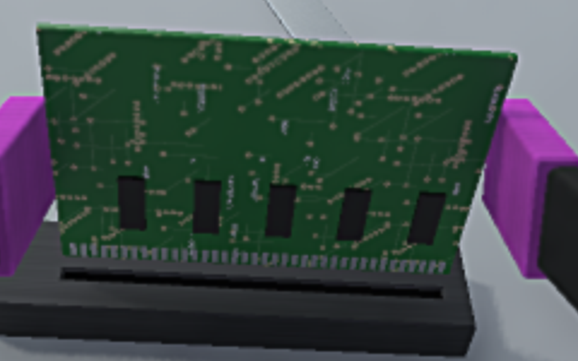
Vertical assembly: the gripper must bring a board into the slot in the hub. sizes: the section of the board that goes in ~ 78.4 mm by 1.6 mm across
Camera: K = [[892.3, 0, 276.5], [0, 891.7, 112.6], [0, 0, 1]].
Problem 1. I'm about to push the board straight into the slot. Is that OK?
Yes. It's lined up and straight, so slide it straight in.

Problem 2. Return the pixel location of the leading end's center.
(258, 262)

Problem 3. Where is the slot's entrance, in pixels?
(255, 283)

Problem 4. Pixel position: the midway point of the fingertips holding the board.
(269, 150)

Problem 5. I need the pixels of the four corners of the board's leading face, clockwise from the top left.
(72, 250), (439, 268), (440, 274), (71, 256)

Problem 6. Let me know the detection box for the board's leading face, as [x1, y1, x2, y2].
[71, 250, 440, 274]

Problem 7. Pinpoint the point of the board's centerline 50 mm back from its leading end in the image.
(277, 68)

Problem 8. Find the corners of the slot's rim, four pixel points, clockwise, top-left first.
(70, 269), (436, 288), (438, 296), (68, 278)

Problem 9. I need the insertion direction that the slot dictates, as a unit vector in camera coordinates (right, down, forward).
[-0.08, 0.76, 0.65]

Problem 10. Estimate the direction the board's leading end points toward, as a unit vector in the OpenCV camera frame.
[-0.08, 0.76, 0.65]

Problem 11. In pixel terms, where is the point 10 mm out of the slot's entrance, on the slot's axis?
(259, 251)

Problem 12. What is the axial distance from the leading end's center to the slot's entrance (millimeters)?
6.6 mm

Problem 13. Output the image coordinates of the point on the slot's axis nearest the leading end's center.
(258, 262)

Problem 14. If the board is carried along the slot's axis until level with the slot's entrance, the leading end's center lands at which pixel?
(255, 283)
